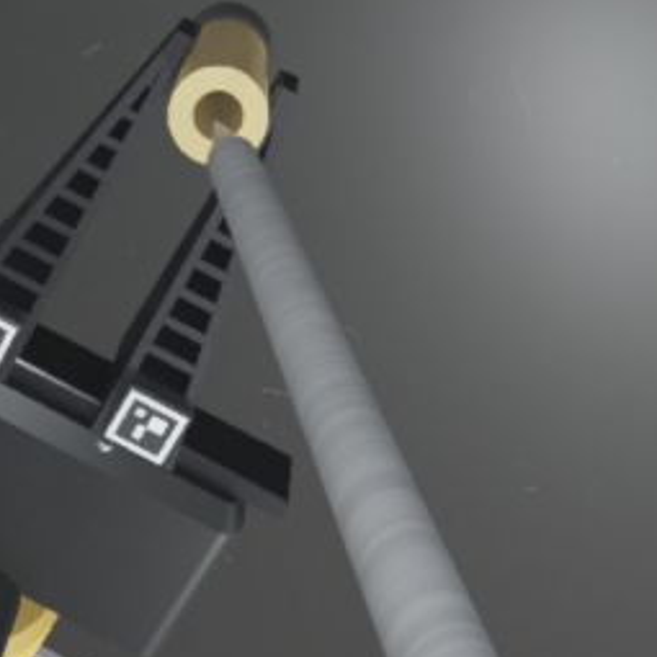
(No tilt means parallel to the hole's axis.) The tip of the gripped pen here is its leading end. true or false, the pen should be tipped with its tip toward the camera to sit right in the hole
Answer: false
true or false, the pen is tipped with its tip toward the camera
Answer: true
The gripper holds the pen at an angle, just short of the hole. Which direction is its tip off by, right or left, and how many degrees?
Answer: Left, 15 degrees
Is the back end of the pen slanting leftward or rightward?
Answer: It slants rightward.
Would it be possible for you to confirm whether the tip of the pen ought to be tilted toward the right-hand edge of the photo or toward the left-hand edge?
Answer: It ought to be tilted toward the right-hand edge.
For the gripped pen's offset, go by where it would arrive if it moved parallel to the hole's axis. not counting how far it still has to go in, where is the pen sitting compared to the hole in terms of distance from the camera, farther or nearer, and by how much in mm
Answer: nearer, 1.4 mm
